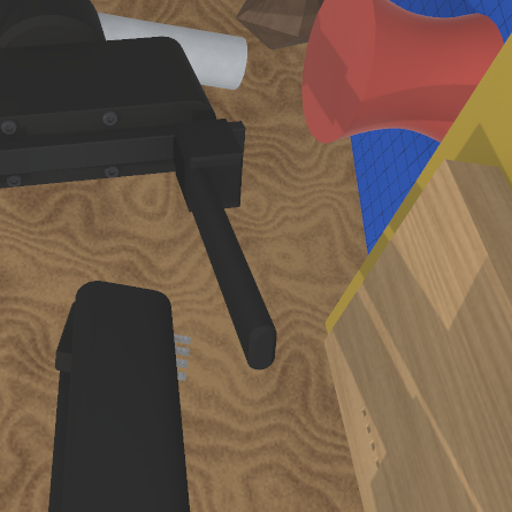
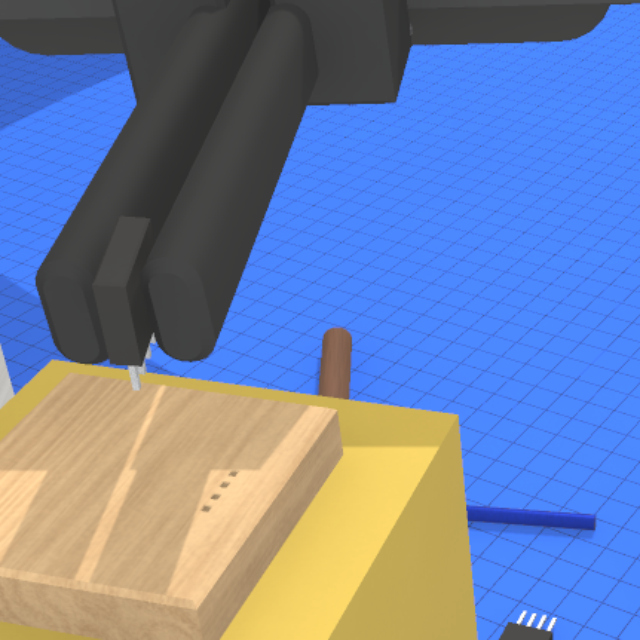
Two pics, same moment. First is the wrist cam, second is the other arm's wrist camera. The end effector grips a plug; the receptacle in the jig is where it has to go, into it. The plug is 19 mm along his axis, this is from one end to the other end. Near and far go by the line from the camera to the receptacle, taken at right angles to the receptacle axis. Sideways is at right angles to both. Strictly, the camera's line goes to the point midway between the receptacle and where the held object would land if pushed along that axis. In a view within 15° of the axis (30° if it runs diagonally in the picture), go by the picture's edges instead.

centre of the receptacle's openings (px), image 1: [370, 437]
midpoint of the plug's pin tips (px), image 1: [188, 358]
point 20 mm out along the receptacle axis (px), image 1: [236, 424]
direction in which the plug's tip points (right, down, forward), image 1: [0.98, 0.16, -0.11]
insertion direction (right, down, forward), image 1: [0.98, 0.15, 0.14]
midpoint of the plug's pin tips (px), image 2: [145, 364]
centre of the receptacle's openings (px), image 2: [219, 490]
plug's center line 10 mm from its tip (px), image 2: [133, 305]
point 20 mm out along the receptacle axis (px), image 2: [195, 366]
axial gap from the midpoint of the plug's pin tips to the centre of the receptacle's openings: 26 mm
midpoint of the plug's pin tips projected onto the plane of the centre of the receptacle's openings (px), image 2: [182, 534]
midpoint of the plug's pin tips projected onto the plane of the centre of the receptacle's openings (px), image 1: [355, 376]

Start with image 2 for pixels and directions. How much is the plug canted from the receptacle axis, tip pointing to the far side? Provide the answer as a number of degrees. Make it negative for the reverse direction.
14.8

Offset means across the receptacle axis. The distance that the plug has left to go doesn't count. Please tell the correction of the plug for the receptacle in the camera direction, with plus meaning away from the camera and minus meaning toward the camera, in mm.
+7 mm

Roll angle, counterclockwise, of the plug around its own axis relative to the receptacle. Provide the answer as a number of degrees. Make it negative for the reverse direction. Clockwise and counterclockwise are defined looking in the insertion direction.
13.9

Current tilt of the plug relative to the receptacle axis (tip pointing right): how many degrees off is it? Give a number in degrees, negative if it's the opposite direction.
-0.8
